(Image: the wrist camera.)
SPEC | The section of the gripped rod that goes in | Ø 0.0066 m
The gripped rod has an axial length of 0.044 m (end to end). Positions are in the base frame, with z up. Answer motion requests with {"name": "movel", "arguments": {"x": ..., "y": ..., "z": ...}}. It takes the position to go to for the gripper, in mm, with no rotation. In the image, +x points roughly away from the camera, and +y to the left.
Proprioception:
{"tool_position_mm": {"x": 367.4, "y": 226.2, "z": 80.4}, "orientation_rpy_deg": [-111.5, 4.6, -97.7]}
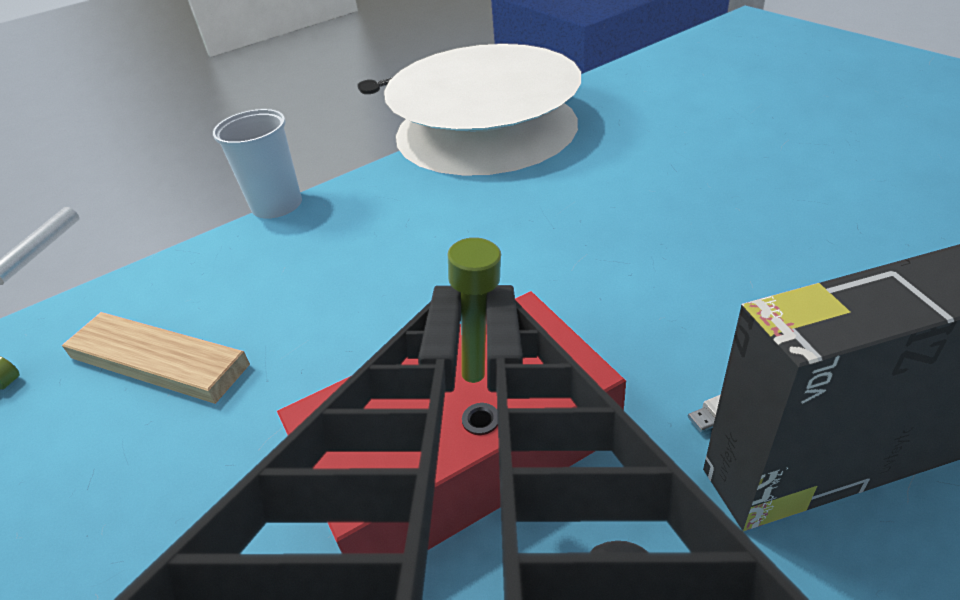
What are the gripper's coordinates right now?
{"x": 367.4, "y": 226.2, "z": 80.4}
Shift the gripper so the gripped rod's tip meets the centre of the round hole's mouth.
{"name": "movel", "arguments": {"x": 371.4, "y": 225.8, "z": 56.1}}
